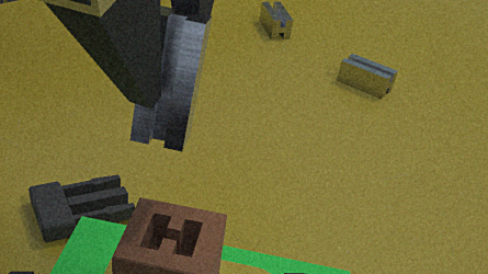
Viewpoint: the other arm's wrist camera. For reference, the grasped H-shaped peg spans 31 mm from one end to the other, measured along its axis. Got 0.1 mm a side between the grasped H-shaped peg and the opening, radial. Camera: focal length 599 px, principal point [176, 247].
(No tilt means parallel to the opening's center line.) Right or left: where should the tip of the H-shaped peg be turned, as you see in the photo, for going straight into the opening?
right

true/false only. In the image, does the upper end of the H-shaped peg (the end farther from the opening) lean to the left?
false

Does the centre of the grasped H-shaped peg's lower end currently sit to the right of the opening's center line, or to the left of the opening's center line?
Left

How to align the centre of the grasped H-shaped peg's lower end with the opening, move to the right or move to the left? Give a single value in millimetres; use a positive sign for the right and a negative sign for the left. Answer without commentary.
+4

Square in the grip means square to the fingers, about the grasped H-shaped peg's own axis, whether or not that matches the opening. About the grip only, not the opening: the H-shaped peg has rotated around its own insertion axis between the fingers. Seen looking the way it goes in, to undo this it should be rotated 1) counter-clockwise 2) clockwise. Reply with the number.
2

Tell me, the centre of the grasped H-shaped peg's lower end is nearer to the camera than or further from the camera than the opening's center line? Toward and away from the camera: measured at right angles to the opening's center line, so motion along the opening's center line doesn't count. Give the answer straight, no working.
Further

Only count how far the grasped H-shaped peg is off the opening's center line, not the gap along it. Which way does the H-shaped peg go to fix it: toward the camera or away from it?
Toward the camera, 17 mm.

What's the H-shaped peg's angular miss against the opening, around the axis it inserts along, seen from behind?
3 degrees counterclockwise

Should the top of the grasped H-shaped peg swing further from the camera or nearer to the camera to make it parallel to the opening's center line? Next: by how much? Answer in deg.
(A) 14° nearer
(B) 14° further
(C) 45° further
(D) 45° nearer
A

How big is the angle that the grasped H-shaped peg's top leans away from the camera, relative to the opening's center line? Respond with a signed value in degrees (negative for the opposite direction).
+14

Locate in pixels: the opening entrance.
[172, 234]

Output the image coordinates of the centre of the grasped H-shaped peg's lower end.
[161, 137]

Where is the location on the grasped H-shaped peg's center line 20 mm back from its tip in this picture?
[173, 60]

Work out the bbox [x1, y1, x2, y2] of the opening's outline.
[140, 213, 202, 256]

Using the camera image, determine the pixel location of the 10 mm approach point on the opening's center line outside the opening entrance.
[173, 205]

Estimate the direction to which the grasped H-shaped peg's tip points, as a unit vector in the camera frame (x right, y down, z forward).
[-0.17, 0.85, 0.49]

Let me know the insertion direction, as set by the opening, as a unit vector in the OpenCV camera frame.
[-0.04, 0.72, 0.70]

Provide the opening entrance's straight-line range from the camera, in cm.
15.8 cm

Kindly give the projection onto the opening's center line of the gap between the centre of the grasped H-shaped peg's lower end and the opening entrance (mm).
19

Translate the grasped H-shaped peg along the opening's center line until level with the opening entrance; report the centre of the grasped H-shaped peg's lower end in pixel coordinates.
[159, 193]

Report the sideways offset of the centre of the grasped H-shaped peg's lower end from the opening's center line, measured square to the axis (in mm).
17
